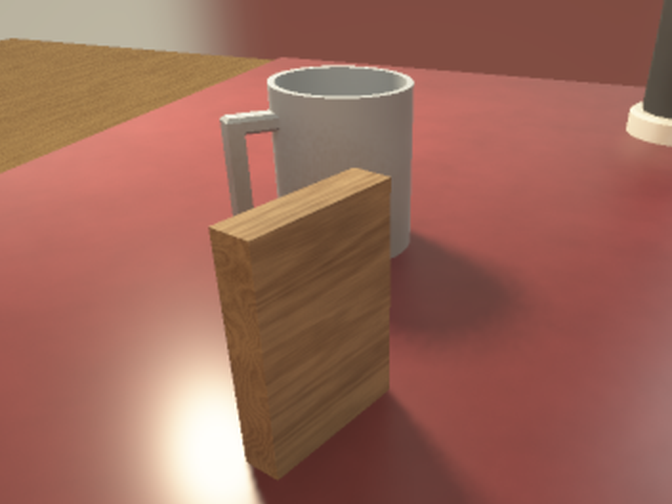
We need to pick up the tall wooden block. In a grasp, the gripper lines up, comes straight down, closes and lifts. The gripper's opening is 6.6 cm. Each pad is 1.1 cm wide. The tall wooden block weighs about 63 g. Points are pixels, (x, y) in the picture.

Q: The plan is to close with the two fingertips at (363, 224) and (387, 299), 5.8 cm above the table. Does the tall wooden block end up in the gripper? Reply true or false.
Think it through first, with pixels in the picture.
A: Way in: clear.
The fingers overlap it by 3.5 cm from their tips.
They meet a corner or a slope.
That's too steep for friction to hold.
Answer: false
